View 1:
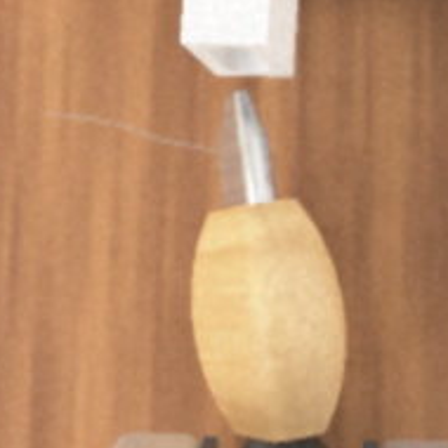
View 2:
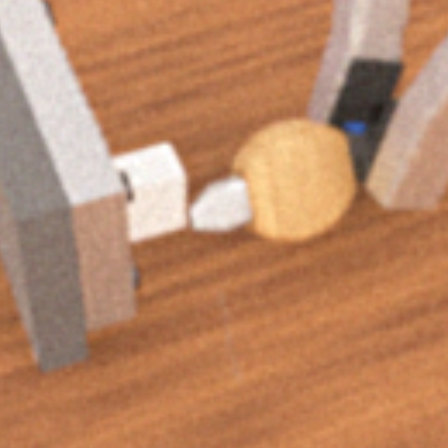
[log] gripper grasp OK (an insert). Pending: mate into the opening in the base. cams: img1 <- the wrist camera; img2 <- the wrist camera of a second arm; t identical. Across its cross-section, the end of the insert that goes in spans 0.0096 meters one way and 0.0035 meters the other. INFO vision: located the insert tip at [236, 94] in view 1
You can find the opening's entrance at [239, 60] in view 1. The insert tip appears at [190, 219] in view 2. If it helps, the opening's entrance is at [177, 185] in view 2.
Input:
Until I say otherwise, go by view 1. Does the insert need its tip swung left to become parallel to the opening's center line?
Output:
No

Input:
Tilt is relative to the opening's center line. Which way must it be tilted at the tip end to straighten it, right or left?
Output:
right

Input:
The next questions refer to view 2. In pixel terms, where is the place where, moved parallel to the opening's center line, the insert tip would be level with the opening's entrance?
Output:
[182, 222]

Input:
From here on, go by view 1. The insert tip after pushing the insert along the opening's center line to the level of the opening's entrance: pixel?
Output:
[237, 77]

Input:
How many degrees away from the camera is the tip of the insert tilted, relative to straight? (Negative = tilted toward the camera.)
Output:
-3°

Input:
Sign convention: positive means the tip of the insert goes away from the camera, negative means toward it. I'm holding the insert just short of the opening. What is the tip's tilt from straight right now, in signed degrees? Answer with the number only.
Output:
-3

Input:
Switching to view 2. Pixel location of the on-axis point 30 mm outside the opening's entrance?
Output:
[324, 142]

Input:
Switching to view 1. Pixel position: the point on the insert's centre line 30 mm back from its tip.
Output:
[272, 380]

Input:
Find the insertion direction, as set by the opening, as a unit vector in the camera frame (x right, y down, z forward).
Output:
[0.05, -0.99, 0.15]

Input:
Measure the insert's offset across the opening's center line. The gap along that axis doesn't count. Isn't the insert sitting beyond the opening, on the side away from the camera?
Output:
Yes

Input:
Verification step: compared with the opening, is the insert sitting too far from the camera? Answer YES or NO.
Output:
YES

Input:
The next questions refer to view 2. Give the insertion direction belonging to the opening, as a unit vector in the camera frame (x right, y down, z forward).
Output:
[-0.94, 0.26, -0.24]

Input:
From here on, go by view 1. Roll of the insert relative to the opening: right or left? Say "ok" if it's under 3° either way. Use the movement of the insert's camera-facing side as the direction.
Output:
Right

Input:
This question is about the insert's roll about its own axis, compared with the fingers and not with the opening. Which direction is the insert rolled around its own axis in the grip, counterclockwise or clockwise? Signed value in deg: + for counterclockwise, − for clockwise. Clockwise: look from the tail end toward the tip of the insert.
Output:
-22

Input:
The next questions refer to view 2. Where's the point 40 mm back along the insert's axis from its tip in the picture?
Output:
[361, 154]

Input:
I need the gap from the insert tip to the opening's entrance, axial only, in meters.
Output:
0.0017 m

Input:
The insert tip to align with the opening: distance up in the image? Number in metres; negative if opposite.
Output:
+0.0069

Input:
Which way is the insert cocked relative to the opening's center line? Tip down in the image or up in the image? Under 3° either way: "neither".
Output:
Down

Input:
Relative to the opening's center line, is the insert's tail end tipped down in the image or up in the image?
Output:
Up
